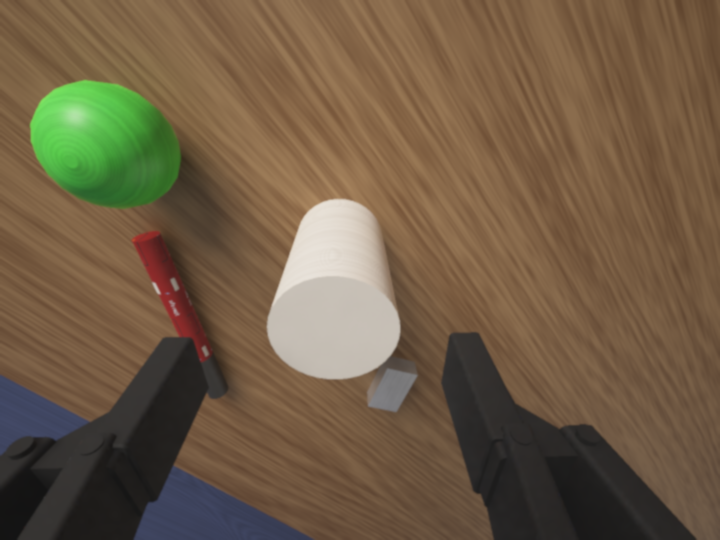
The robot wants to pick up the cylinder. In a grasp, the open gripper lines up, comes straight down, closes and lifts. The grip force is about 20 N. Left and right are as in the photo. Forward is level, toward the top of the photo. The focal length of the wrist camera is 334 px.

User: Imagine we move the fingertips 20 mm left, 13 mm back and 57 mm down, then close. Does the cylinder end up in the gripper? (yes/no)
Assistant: no

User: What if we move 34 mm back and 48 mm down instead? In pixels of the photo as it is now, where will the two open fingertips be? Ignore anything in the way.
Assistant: (254, 343) and (413, 340)

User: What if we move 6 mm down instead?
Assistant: (208, 350) and (440, 346)

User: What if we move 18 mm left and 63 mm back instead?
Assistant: (195, 472) and (385, 467)
